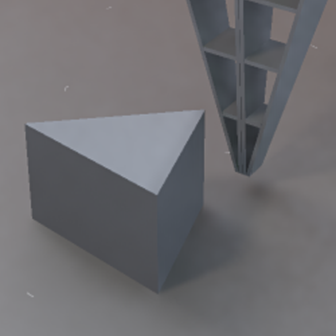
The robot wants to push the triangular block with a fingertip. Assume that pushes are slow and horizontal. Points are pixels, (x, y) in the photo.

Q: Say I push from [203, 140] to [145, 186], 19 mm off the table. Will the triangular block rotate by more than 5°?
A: Yes.
